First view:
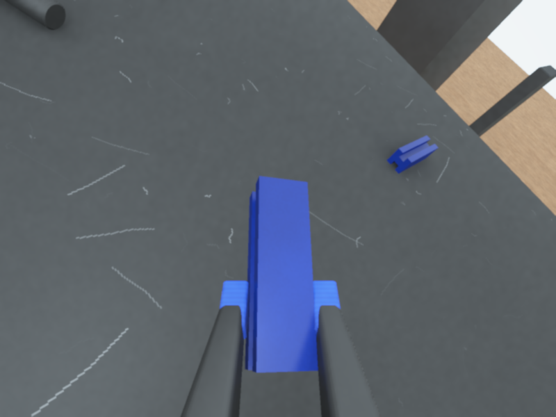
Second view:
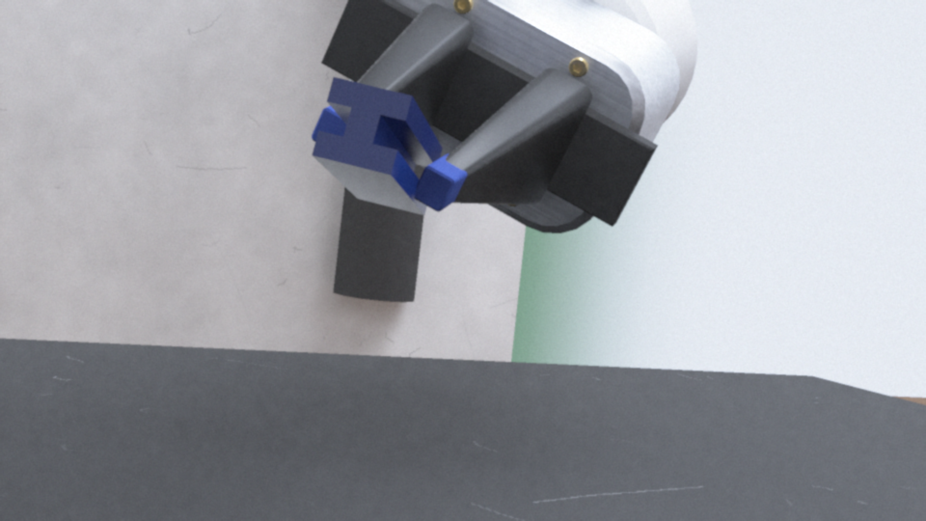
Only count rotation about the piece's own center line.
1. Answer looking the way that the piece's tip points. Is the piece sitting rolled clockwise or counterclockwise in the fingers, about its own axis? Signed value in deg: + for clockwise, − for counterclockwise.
16

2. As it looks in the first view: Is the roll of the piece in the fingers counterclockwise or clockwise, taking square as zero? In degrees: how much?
Clockwise, 16°

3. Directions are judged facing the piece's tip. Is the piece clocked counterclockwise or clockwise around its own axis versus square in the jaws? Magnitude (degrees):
Counterclockwise, 16°

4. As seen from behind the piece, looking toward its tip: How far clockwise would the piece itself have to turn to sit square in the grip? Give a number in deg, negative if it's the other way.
-16

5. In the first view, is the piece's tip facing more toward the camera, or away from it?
Away
